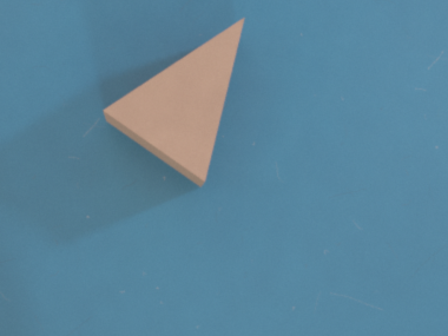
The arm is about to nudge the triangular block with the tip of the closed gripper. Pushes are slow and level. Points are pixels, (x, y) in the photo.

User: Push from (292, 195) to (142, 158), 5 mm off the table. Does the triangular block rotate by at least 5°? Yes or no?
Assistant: Yes
